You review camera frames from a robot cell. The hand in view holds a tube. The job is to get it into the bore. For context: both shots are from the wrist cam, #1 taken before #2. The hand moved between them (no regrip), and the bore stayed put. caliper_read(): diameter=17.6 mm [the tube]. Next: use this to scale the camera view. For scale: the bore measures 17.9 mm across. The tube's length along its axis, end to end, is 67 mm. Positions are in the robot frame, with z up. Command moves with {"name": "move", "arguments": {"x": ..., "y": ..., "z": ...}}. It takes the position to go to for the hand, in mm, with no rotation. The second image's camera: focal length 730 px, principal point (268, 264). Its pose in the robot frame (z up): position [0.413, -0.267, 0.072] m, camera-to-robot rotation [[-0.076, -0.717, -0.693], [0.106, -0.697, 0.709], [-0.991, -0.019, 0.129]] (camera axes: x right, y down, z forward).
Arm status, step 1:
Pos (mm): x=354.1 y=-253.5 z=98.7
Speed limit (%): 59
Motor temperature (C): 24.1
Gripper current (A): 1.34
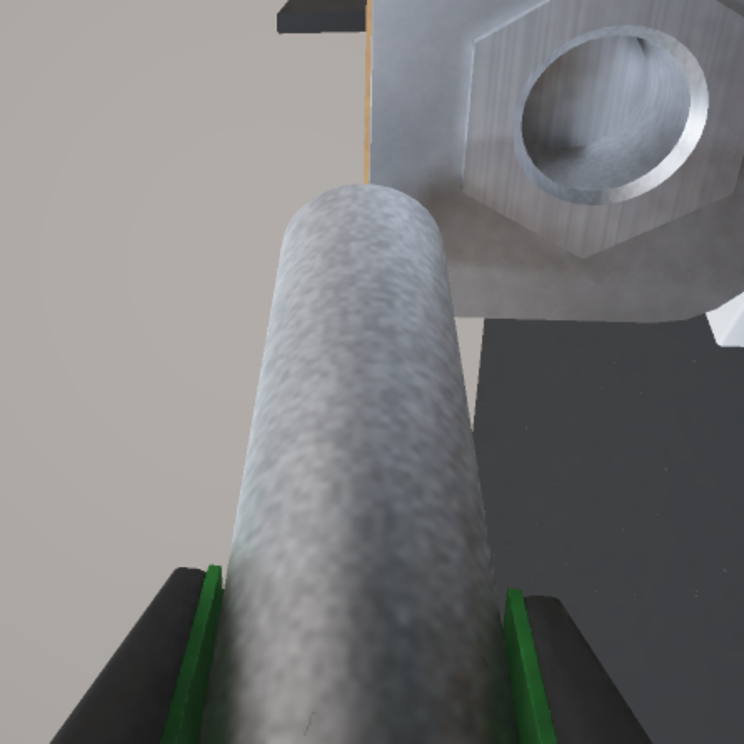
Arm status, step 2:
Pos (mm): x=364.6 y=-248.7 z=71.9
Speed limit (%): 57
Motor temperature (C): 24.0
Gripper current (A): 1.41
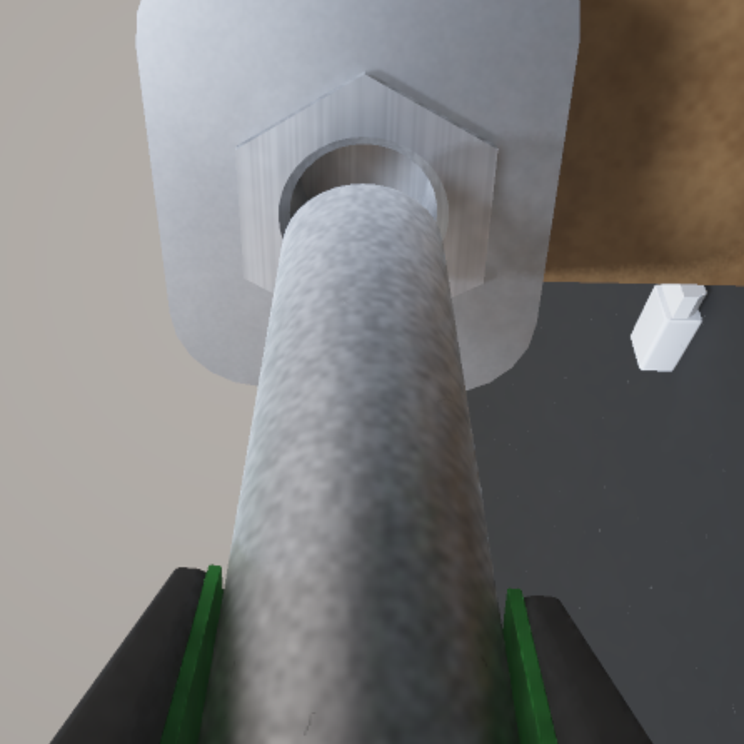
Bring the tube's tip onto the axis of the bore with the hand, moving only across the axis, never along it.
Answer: {"name": "move", "arguments": {"x": 364.6, "y": -248.7, "z": 71.9}}
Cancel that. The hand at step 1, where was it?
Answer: x=354.1 y=-253.5 z=98.7
